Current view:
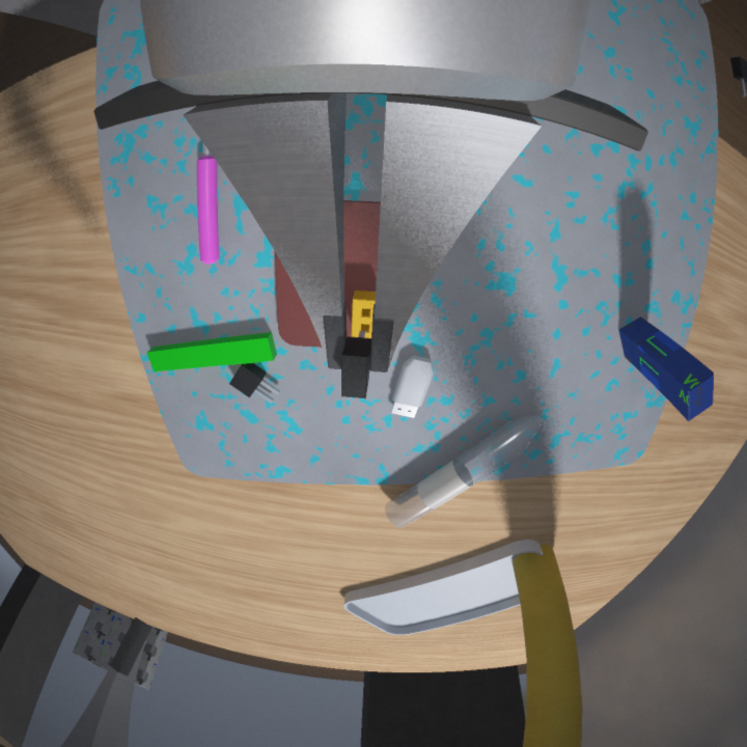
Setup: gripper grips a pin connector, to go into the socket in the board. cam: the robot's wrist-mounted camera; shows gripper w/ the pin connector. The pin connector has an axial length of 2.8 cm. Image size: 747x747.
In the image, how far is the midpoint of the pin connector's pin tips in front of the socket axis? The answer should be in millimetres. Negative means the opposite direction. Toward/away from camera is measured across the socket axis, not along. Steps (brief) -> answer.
Leading end at (362, 342), socket at (365, 320)
Gap along the axis ≈ 27.0 mm
Pushed straight in, it lands at (365, 318)
Its miss has a component of 2.0 px toward the viewer
Scale that way ≈ 1.92 px/mm
Offset = 2.0 / 1.92 = 1.0 mm
So: 1.0
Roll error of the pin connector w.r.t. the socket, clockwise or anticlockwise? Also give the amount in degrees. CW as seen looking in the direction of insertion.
0°
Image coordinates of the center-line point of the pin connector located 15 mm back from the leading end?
(358, 359)
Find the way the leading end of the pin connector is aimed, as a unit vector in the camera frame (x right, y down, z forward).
[0.07, -0.50, 0.86]
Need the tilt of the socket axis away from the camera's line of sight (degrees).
22°
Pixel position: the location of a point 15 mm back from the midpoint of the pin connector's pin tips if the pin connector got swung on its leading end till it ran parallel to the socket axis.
(359, 359)
